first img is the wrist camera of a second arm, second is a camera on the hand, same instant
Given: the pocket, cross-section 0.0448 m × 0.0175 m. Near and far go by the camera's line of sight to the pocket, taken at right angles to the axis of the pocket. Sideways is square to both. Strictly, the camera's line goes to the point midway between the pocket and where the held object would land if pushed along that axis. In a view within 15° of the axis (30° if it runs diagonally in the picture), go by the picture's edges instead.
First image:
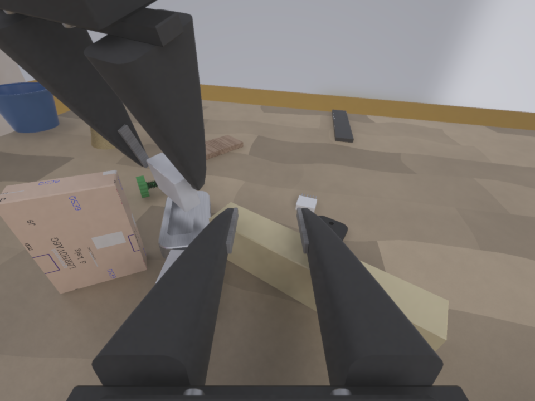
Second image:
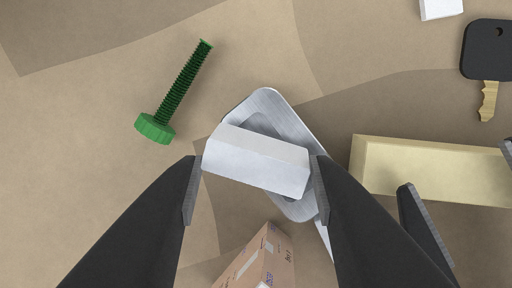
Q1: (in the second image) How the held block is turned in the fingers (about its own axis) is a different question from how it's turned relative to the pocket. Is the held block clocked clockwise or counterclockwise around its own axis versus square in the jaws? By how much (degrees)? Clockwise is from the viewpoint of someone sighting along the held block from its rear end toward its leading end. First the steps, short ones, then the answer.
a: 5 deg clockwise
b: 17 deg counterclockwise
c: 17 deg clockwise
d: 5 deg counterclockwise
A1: Across its leading end, its midline runs from (216, 135) to (303, 162)
Square in the fingers, that would run from (214, 147) to (306, 149)
So it's rolled about 17° clockwise
So: c
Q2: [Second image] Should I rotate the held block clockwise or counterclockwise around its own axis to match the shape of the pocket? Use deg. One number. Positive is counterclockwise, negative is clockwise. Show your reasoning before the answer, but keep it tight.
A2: Across its leading end, its midline runs from (216, 135) to (303, 162)
Matched to the pocket, that would run from (230, 113) to (288, 182)
So it's rolled about 34° counterclockwise
So: -34
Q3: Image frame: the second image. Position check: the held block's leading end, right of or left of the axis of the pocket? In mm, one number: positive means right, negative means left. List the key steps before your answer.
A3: Leading end at (260, 148), pocket at (274, 157)
Gap along the axis ≈ 11.7 mm
Pushed straight in, it lands at (261, 145)
Its miss has a component of 13.0 px left
Scale that way ≈ 2.13 px/mm
Offset = 13.0 / 2.13 = 6.1 mm
So: -6.1
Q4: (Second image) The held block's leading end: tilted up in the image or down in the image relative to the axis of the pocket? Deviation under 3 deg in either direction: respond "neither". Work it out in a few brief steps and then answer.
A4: Leading end at (260, 148)
20 mm back along its center line: (256, 164)
If it were straight, that would be at (257, 155)
The difference has a component of 8.2 px down in the image
At about 2.53 px/mm, that's 8.2 / 2.53 = 3.2 mm
Its rear end leans asin(3.2 / 20) = 9° that way, so its leading end points up in the image
So: Up
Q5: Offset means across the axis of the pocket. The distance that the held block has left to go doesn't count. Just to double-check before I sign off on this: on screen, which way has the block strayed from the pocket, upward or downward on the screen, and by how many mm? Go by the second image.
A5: Upward, 5.9 mm
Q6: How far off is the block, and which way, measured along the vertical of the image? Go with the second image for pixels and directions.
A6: 5.9 mm toward the top
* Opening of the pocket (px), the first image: (182, 213)
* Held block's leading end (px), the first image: (178, 195)
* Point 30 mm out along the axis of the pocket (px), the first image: (175, 180)
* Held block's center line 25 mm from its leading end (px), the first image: (168, 168)
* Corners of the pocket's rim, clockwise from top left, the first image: (172, 197), (194, 196), (193, 233), (166, 235)
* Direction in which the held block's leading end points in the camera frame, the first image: [0.05, 0.72, 0.70]
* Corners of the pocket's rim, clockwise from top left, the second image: (230, 132), (259, 108), (318, 183), (289, 205)
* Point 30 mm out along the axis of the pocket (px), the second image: (273, 170)
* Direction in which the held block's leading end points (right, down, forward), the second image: [0.09, -0.29, 0.95]
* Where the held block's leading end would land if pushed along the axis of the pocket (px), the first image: (181, 207)
